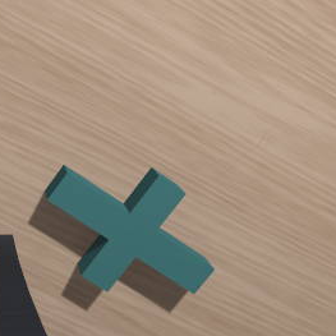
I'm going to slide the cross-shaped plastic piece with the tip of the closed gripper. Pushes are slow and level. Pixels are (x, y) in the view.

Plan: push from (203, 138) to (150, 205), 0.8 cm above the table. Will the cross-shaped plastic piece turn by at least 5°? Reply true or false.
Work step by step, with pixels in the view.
In the view, it goes mostly down.
The center of mass is at (129, 229).
The push's line passes through the center of mass.
Pushing down, through the center of mass, slides it with almost no turn.
Answer: false
